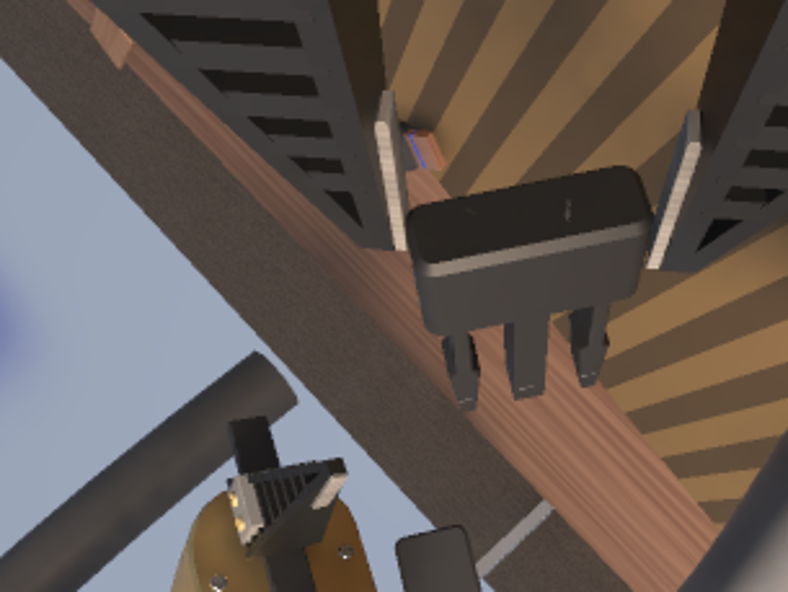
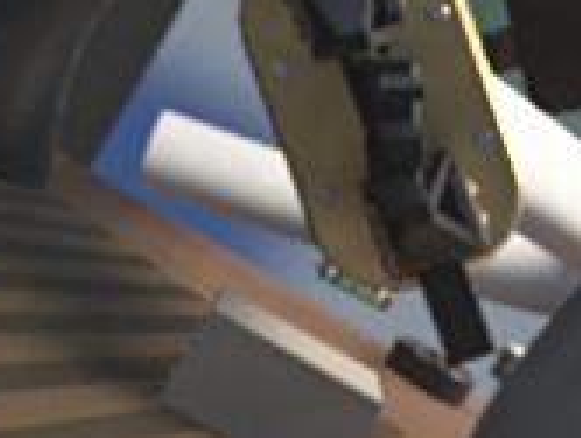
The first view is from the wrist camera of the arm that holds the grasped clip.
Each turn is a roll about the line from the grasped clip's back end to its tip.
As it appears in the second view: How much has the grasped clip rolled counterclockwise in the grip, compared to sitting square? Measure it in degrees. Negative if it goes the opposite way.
-17

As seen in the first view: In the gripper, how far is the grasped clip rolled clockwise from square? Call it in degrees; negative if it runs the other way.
-17

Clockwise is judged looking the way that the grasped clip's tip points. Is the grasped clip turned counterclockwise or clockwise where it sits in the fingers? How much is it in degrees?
counterclockwise, 17 degrees
